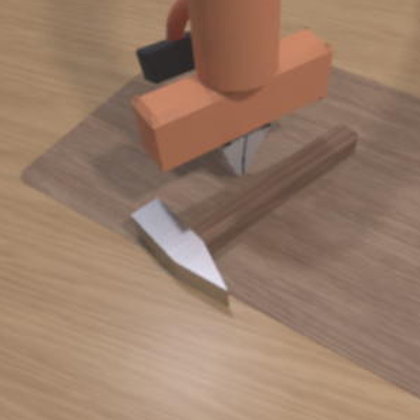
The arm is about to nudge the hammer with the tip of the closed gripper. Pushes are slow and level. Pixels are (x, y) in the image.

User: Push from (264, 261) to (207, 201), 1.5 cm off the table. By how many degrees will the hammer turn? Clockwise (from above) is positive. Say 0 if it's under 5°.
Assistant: -38
